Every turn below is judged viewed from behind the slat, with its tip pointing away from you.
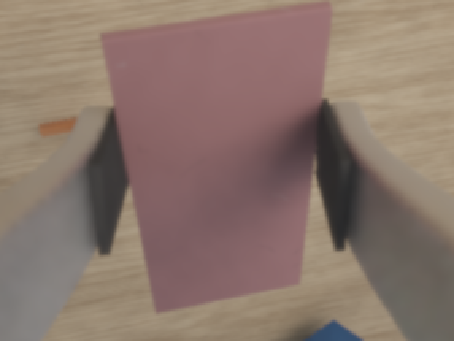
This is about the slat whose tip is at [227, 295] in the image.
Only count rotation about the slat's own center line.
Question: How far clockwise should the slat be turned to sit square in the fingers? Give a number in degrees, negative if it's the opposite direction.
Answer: 12
